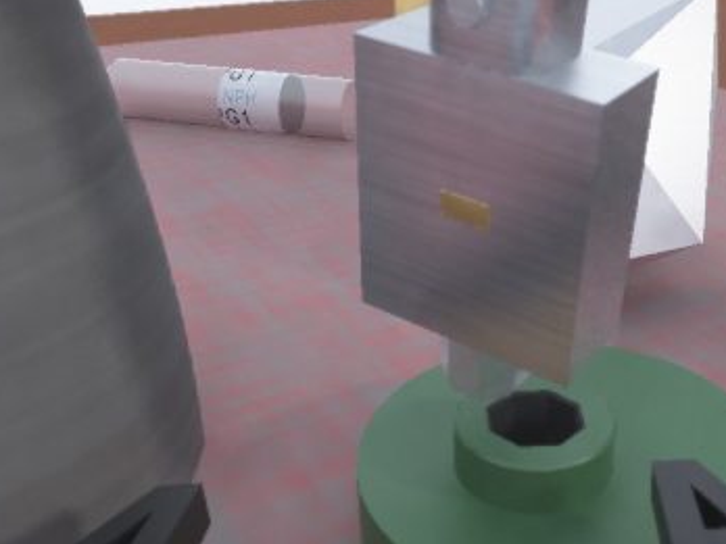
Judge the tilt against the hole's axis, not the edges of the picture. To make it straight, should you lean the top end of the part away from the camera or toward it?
away
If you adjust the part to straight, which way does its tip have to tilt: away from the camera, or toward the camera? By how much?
Toward the camera, 6 degrees
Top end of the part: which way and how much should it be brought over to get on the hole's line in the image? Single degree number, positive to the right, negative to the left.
-3°
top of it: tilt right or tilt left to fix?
left
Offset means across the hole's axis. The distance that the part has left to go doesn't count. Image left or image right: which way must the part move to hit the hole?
Image right
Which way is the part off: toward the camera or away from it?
Away from the camera, 1.4 mm.
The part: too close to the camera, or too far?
Too far
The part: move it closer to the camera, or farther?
Closer
